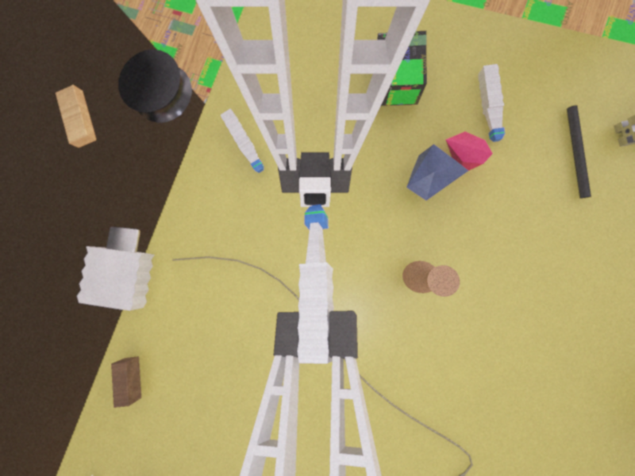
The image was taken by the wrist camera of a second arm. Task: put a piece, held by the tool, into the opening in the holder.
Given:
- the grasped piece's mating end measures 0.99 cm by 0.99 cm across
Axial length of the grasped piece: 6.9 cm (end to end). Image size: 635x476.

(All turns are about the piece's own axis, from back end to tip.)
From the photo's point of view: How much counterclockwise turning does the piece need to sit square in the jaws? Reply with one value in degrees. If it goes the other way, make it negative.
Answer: 0
